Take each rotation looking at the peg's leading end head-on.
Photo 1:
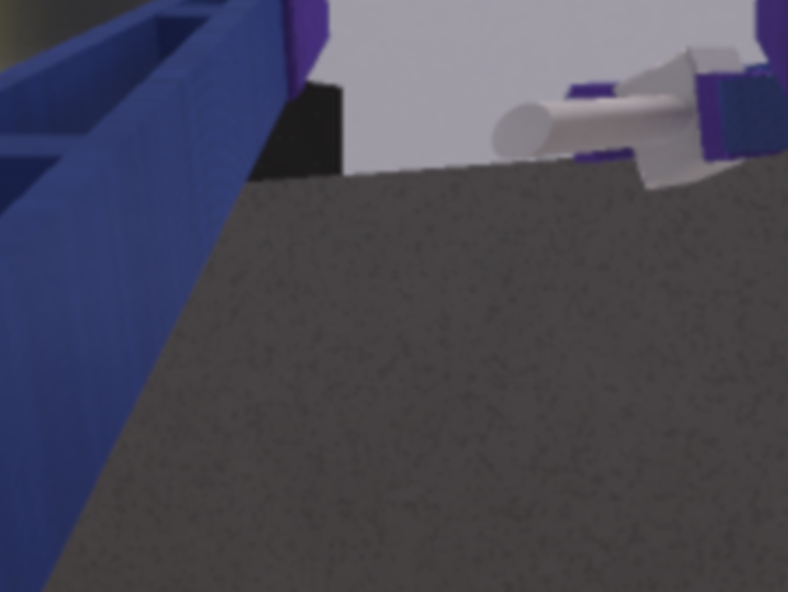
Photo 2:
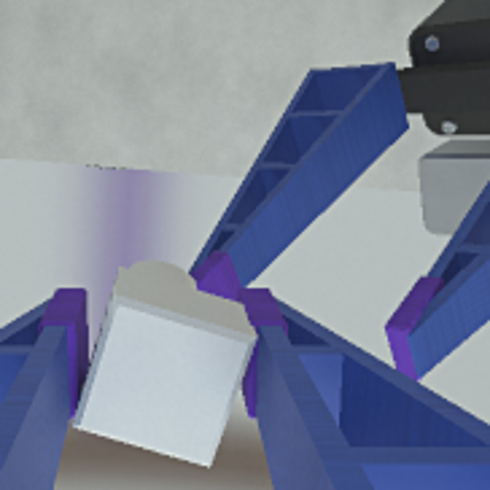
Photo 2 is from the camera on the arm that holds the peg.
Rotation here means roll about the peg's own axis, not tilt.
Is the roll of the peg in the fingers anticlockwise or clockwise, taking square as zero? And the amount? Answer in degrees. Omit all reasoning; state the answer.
Anticlockwise, 18 deg
